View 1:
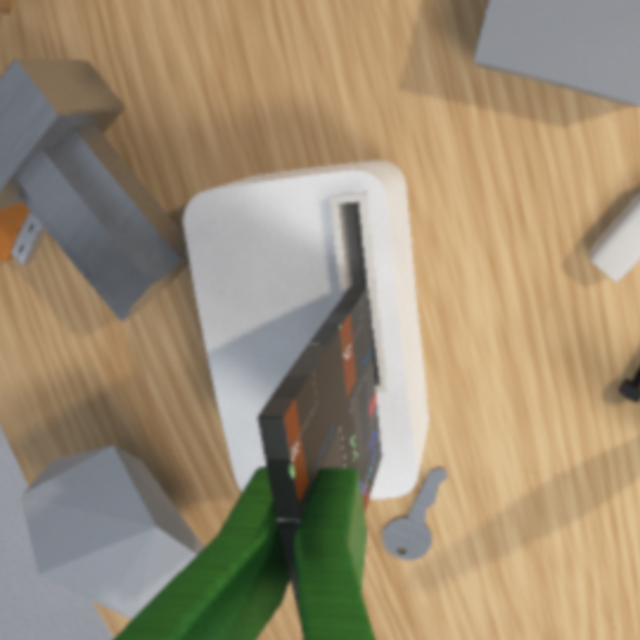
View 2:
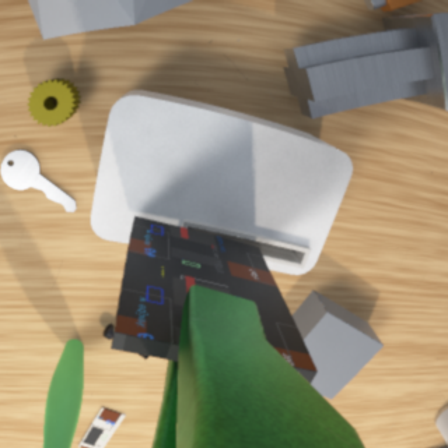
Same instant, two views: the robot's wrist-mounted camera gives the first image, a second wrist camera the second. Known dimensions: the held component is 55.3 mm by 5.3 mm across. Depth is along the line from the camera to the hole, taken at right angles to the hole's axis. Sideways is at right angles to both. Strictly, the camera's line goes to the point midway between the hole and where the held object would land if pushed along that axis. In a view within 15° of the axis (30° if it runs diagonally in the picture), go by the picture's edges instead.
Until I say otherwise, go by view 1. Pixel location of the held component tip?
(366, 375)
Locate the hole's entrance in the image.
(358, 297)
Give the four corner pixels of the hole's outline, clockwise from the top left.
(337, 203), (358, 201), (379, 385), (360, 387)
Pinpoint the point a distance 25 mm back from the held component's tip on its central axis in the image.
(350, 411)
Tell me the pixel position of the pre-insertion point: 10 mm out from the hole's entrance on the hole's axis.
(352, 306)
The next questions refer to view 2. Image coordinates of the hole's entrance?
(247, 245)
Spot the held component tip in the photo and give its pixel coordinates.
(196, 236)
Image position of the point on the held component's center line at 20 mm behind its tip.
(200, 255)
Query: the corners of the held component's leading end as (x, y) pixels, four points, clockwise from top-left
(134, 215), (258, 247), (254, 257), (131, 227)
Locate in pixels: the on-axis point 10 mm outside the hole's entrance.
(252, 255)
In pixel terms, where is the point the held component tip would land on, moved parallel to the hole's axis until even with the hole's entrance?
(196, 234)
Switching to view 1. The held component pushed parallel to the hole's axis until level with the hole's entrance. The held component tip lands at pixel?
(367, 373)
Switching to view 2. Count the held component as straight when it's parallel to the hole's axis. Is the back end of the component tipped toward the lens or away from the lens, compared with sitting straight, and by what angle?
Toward the lens, 2°
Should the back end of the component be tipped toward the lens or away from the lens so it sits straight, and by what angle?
Away from the lens, 2°
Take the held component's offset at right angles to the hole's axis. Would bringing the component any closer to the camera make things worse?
Yes
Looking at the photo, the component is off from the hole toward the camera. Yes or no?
Yes
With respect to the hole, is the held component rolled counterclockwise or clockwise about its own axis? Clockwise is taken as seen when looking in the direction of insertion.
Clockwise
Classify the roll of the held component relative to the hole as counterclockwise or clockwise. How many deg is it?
3 deg clockwise
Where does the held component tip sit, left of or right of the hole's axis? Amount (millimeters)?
19.3 mm left
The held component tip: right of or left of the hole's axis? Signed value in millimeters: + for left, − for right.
19.3
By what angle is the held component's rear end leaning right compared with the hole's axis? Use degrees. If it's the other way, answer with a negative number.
-1
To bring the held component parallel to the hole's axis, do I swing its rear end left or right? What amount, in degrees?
1 deg right
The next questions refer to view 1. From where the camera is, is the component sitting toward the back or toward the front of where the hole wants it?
back
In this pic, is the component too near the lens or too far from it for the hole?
Too far
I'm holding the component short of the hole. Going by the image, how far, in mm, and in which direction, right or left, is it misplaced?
13.6 mm, right
